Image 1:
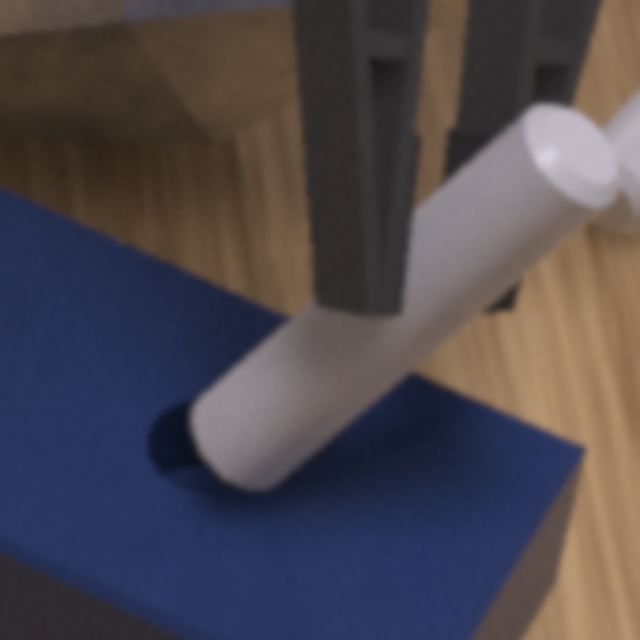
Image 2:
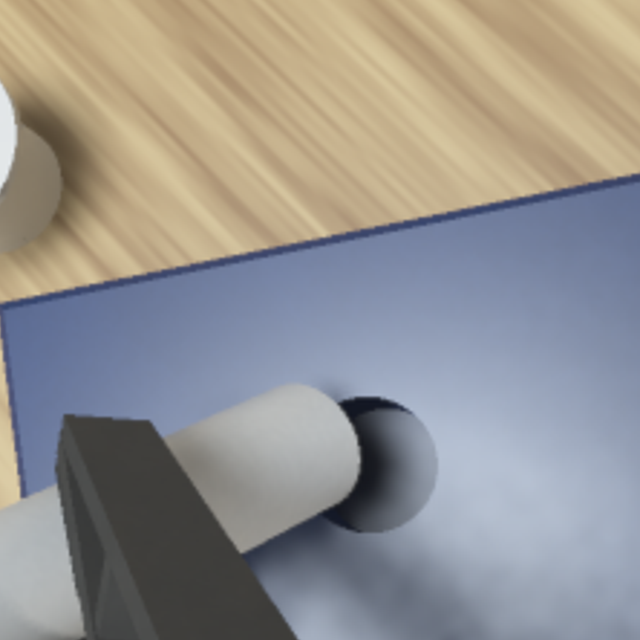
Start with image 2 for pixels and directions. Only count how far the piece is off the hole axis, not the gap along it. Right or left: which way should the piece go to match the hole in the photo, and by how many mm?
Right, 4 mm
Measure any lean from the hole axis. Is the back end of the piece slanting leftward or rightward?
It slants leftward.
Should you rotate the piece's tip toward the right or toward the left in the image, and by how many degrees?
Toward the left, 26°
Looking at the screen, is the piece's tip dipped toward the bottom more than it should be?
No
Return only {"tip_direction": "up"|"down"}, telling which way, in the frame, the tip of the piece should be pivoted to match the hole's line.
{"tip_direction": "down"}
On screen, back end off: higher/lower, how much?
Lower, 20°
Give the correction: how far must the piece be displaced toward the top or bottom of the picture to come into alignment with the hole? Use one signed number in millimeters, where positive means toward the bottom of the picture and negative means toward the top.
+2 mm
